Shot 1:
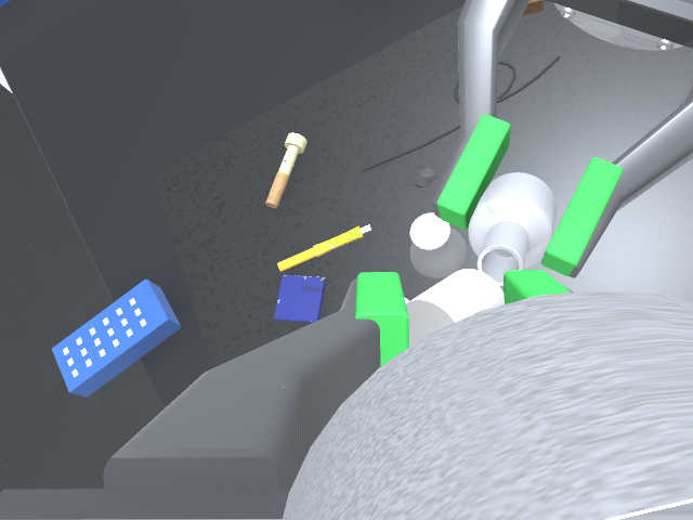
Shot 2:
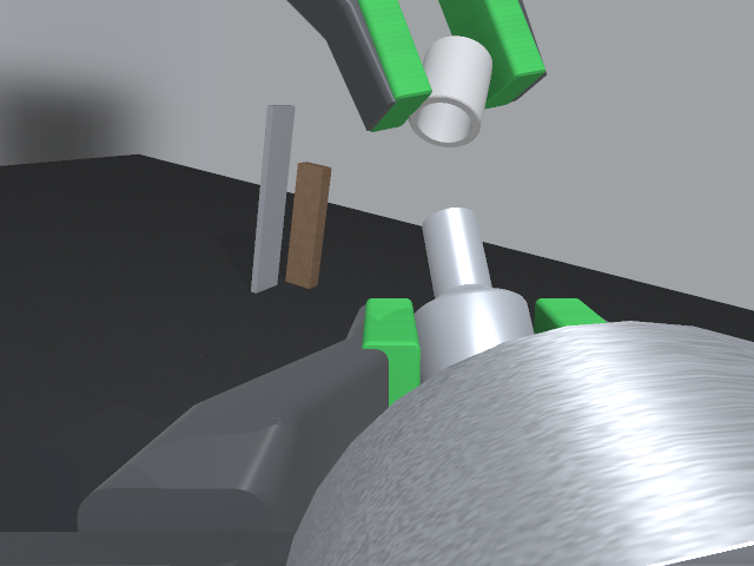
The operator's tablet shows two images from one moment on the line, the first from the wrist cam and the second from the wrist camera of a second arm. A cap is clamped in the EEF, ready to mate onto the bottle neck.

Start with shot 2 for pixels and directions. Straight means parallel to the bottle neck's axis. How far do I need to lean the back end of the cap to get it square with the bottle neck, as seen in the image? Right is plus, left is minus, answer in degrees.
-19°

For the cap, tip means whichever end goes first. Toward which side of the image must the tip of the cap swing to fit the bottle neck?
Right

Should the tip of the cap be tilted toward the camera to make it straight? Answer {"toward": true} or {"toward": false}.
{"toward": false}

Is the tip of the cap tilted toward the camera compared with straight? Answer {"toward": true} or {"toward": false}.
{"toward": true}

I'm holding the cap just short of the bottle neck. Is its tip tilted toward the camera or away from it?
Toward the camera.

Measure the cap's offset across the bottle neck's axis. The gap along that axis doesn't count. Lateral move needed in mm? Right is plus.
-3.2 mm
